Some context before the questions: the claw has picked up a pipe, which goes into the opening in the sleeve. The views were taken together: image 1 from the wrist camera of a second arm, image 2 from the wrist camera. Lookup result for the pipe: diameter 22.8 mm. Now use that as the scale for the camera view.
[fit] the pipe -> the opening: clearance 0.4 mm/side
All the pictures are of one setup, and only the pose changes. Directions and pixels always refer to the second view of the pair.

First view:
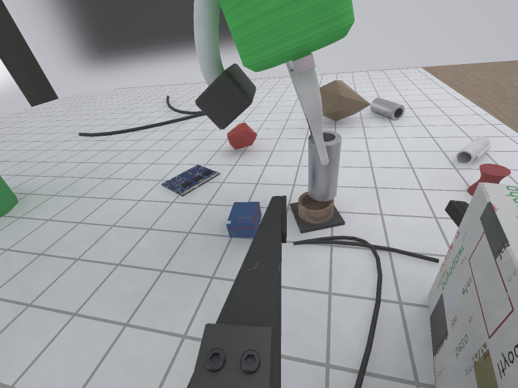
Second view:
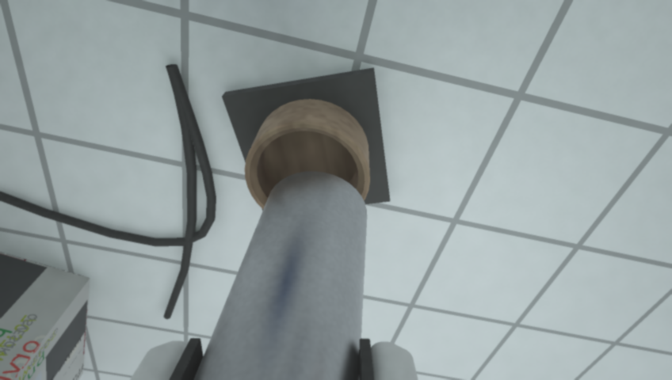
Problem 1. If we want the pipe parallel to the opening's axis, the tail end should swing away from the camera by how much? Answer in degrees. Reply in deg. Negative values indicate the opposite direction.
-1
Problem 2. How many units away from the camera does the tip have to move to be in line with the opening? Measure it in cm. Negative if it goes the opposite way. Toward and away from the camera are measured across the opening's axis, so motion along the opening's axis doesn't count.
-0.51
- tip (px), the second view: (316, 214)

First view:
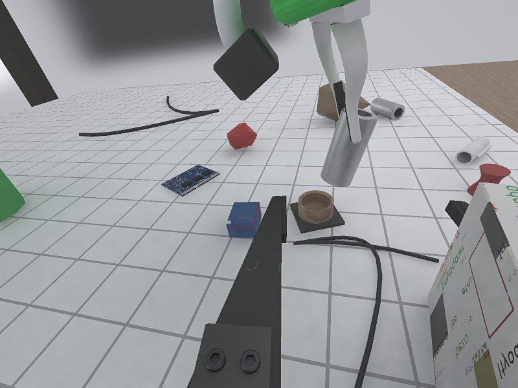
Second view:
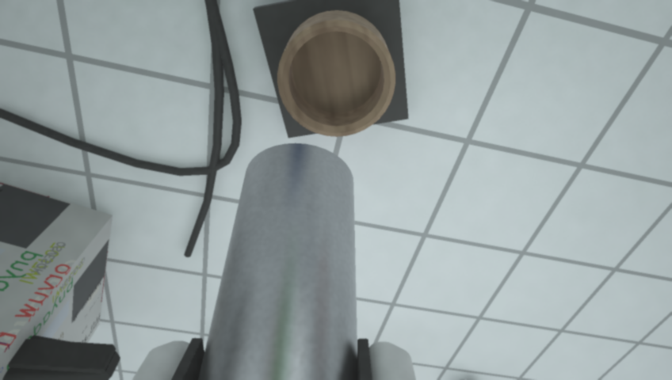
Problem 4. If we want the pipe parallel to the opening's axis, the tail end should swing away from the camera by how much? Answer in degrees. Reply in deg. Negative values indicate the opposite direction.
-15
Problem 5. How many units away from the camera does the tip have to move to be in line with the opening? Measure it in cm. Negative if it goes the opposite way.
-1.43
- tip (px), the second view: (299, 183)

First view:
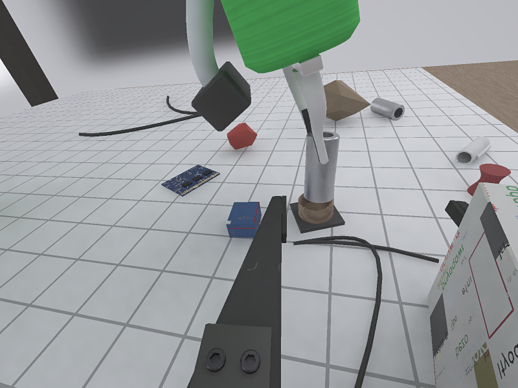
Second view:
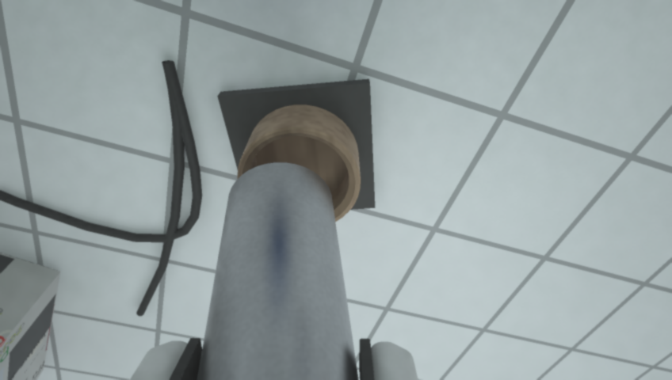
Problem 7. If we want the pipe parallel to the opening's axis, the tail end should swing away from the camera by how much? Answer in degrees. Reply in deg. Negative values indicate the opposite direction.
-4
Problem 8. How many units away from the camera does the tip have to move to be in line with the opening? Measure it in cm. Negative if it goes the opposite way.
-0.20
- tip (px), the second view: (281, 204)

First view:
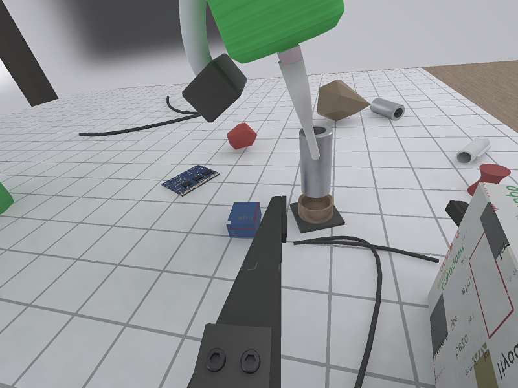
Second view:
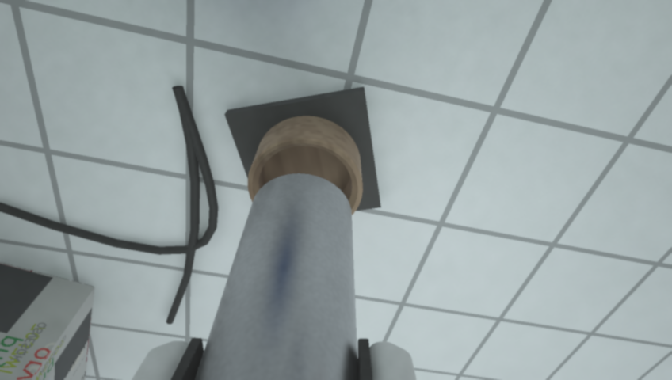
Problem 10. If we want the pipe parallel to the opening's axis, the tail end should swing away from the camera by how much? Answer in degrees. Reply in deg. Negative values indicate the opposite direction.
0
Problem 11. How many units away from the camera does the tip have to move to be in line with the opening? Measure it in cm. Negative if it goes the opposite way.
0.00
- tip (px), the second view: (301, 216)

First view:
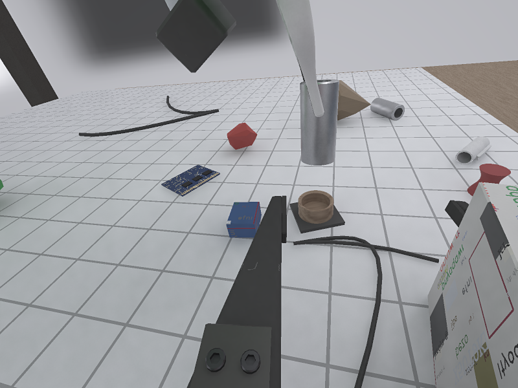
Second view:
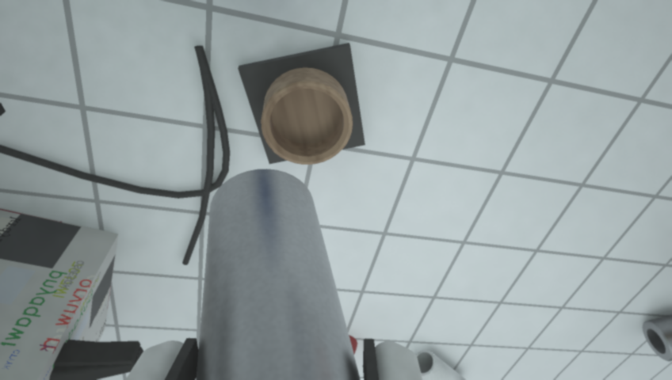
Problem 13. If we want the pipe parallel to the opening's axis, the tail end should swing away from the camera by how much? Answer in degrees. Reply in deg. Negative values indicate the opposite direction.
-1
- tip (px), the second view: (263, 211)
